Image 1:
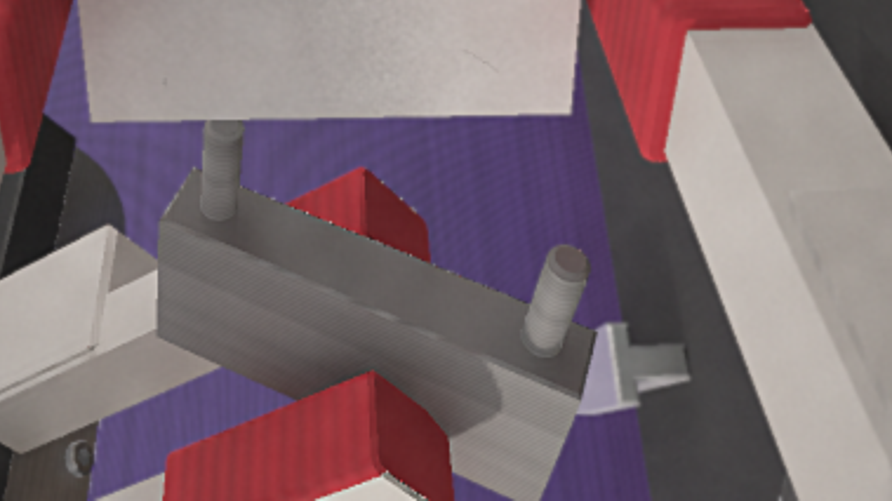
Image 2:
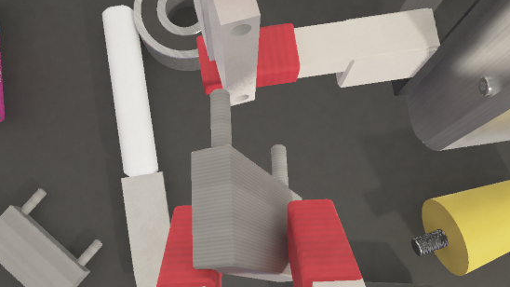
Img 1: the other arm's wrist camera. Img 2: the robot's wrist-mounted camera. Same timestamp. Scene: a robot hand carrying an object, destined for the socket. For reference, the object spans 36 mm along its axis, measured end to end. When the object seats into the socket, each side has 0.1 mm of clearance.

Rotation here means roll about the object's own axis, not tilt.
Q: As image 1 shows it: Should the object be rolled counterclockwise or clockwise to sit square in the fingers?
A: Counterclockwise
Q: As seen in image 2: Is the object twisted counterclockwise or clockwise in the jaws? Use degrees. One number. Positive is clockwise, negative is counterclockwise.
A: -23
